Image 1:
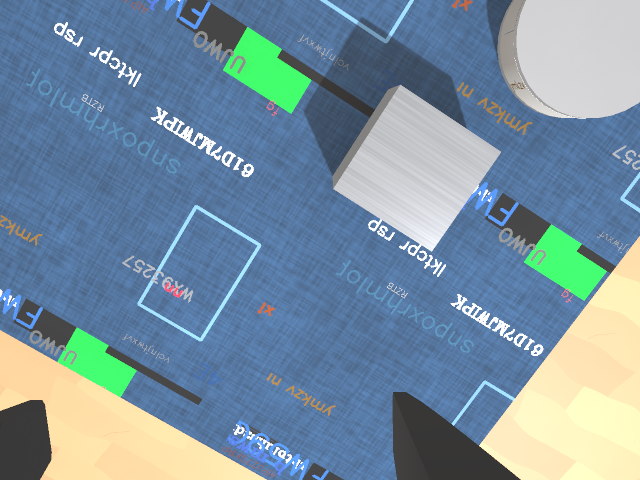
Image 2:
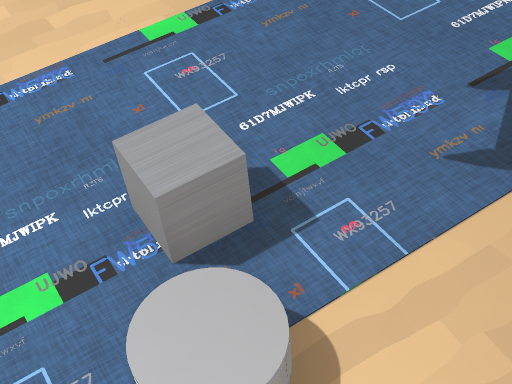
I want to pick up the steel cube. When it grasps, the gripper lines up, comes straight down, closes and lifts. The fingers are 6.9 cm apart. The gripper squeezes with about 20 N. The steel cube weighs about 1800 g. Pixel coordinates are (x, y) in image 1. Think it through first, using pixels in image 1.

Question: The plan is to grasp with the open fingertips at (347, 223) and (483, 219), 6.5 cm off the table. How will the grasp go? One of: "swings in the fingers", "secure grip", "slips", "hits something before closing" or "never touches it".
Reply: Way in: clear.
Between the pads: nothing. They close 0.4 cm short of it.
Answer: never touches it
